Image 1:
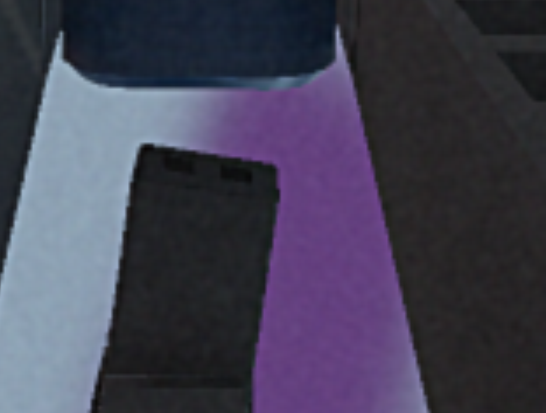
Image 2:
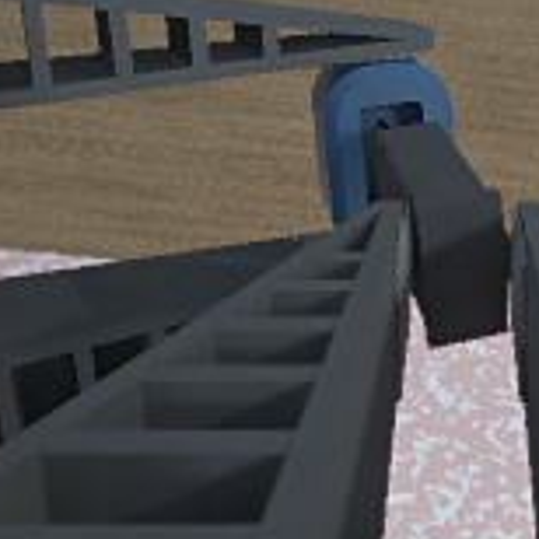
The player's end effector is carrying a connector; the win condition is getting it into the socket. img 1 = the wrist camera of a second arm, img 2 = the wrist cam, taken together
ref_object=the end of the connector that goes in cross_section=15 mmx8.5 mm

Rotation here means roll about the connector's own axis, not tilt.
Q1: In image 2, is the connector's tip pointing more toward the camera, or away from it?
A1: away

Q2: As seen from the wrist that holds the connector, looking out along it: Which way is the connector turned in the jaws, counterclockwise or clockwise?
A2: counterclockwise
